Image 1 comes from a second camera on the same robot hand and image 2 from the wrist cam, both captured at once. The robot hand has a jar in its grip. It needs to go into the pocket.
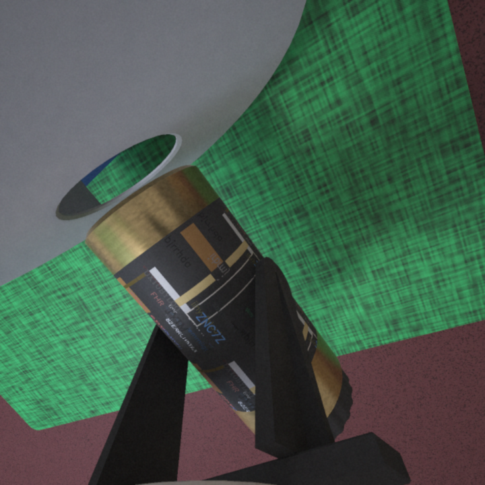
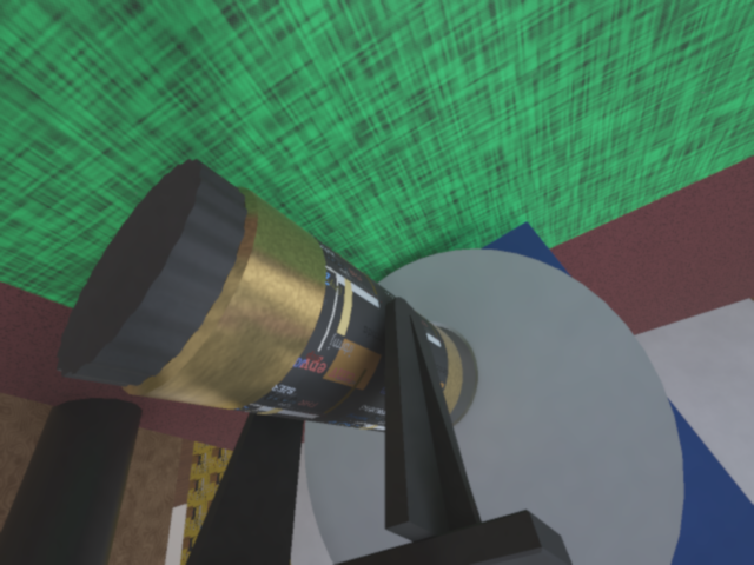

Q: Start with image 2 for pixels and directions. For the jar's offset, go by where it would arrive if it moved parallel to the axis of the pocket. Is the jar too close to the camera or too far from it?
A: Too close
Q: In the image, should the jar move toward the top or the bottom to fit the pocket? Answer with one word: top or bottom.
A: top
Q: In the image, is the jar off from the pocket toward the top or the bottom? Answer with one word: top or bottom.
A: bottom
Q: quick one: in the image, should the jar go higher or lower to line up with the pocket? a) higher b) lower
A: a
